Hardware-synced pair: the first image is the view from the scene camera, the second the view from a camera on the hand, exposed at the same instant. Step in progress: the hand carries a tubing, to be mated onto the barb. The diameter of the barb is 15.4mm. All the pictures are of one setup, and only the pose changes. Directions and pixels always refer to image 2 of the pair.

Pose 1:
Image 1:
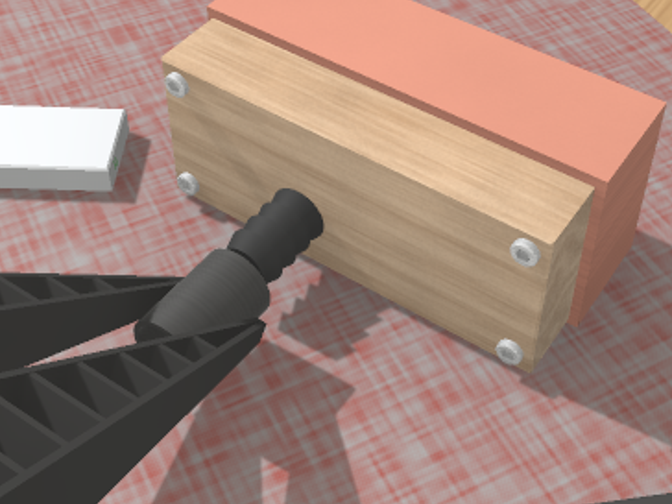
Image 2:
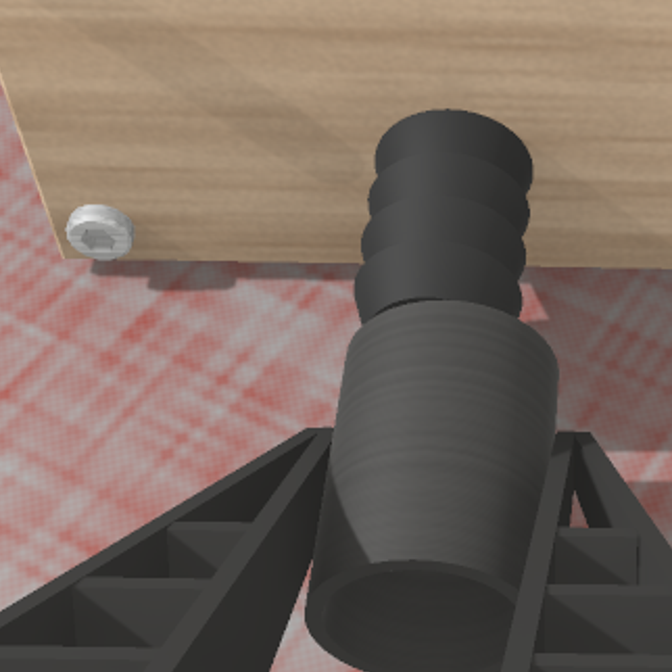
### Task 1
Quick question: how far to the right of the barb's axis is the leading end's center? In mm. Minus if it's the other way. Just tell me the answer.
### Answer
+2.0

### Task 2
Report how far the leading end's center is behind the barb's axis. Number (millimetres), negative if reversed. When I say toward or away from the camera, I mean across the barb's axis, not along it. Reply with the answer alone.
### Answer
-1.7

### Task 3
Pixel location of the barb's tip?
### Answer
[432, 341]

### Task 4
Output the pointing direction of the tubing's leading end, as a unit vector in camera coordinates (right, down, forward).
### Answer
[0.00, -0.75, 0.66]

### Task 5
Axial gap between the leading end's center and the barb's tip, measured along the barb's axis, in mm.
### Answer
4.0 mm

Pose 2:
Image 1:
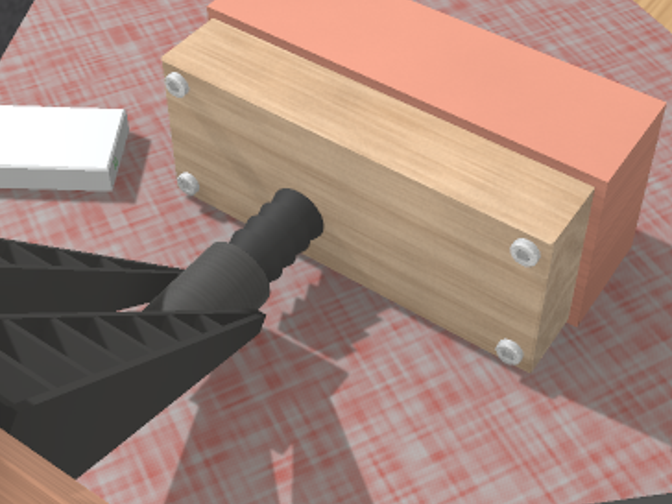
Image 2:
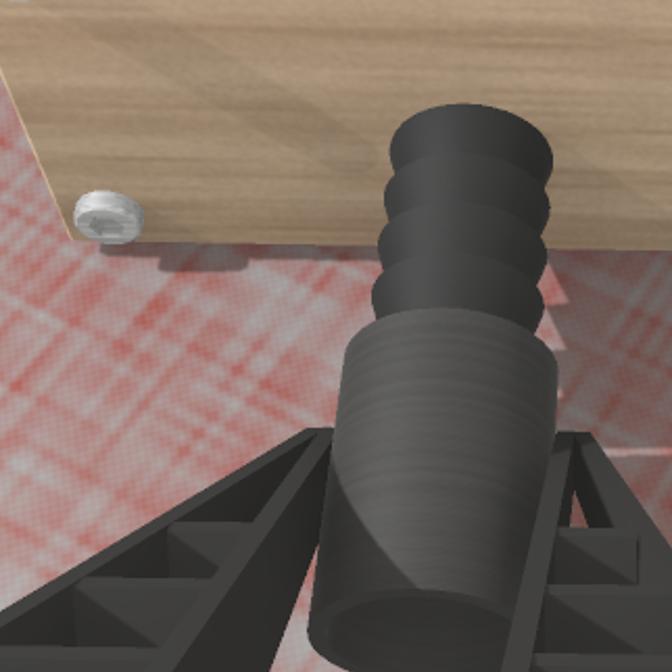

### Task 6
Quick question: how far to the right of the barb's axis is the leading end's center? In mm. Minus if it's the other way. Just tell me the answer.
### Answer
0.0

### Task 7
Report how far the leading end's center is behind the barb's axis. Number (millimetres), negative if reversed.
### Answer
0.0

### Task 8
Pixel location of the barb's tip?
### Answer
[453, 352]

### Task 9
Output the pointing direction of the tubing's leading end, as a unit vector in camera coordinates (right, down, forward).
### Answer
[0.01, -0.82, 0.58]

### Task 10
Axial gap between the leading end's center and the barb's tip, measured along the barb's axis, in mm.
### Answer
1.4 mm
